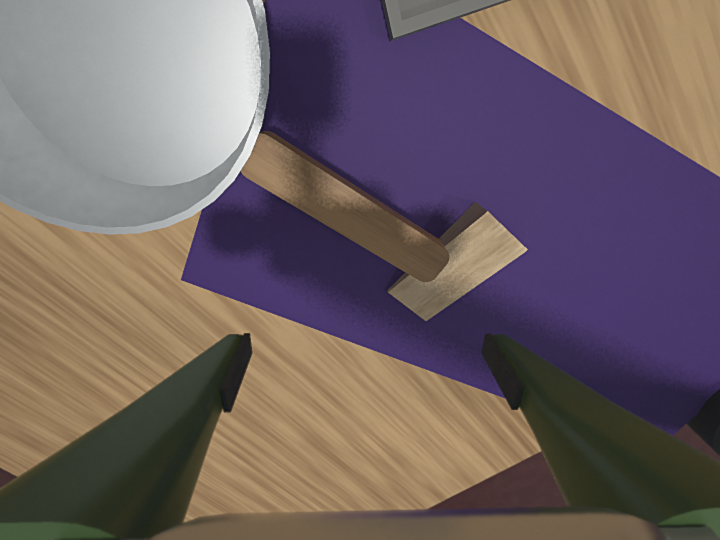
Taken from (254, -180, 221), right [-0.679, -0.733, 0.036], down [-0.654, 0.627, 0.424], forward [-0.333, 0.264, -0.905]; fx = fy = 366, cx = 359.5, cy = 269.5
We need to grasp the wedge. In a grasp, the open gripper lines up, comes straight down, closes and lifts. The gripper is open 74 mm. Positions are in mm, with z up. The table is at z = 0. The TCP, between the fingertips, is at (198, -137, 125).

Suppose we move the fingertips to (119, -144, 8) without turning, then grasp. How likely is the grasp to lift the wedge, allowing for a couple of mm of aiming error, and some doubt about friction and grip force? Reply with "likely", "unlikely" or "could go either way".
unlikely

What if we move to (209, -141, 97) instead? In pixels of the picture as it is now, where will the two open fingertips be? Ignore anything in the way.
(253, 274) and (450, 276)

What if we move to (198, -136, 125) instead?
(250, 343) and (481, 343)

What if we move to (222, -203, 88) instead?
(349, 120) and (563, 126)

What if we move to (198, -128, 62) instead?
(270, 273) and (424, 274)
